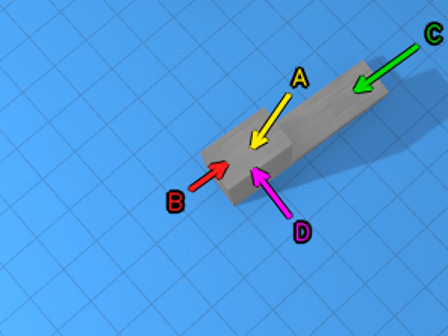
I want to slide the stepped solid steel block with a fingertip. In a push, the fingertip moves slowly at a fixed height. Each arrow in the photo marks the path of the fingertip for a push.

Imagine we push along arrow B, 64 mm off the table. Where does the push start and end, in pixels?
From (191, 189) to (224, 164)

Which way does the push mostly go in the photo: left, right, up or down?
right

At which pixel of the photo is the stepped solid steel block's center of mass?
(264, 149)

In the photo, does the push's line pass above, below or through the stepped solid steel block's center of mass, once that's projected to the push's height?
Through it

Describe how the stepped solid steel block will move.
It slides along with almost no turn.
